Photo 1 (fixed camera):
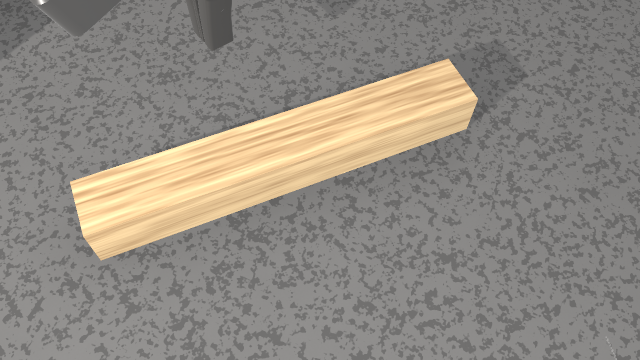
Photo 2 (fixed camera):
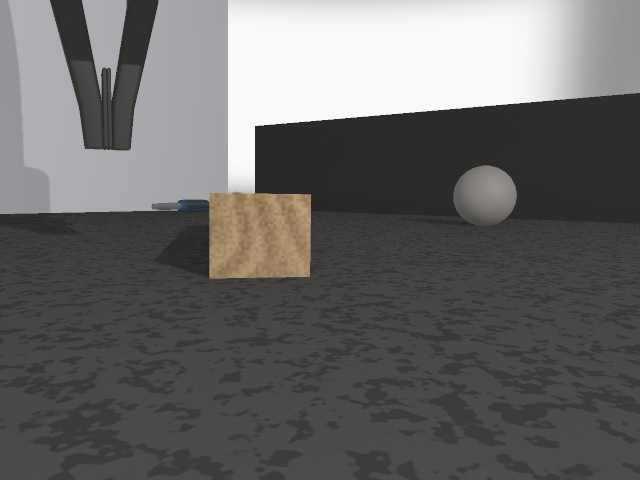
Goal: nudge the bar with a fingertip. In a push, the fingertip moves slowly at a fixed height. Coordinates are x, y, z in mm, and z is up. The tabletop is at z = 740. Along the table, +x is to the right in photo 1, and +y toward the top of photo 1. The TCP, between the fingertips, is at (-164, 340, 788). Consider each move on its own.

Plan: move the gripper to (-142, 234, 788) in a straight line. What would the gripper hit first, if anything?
Nothing

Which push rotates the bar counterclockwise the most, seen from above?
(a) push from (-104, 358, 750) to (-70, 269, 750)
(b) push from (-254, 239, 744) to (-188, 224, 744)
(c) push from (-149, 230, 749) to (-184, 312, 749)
(b)

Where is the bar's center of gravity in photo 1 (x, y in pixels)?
(285, 152)

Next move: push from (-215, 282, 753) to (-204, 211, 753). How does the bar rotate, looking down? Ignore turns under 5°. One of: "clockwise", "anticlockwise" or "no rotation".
anticlockwise

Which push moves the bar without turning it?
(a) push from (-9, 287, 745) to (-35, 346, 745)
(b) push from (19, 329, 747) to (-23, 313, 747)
(b)

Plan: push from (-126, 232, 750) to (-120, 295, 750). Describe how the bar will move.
It slides along with almost no turn.
